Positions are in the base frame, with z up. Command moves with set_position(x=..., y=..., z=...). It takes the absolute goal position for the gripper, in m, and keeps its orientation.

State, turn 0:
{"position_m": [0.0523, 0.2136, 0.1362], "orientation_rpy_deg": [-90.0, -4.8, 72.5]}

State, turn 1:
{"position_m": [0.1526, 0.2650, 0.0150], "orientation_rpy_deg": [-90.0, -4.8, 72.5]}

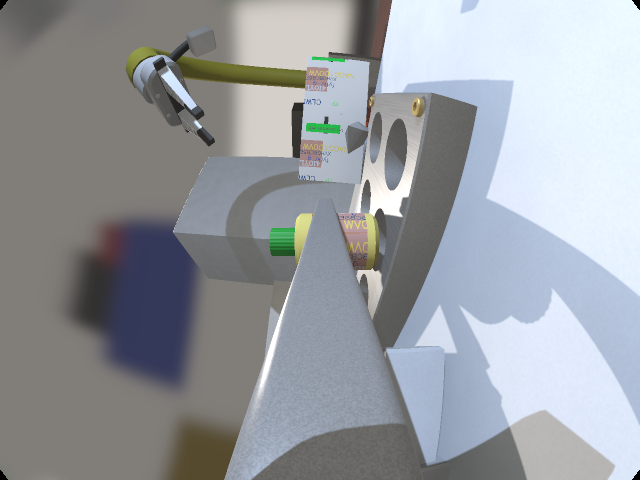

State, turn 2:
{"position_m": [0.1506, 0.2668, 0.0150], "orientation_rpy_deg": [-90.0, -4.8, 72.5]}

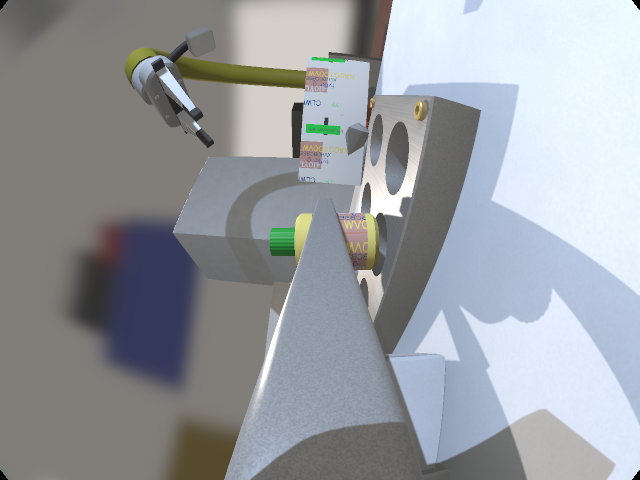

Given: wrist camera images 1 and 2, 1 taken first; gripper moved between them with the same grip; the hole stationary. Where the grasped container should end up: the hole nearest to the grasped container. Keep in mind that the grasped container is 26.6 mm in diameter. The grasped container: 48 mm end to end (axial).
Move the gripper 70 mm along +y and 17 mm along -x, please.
set_position(x=0.1336, y=0.3368, z=0.0150)

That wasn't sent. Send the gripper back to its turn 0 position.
set_position(x=0.0523, y=0.2136, z=0.1362)

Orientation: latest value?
[-90.0, -4.8, 72.5]
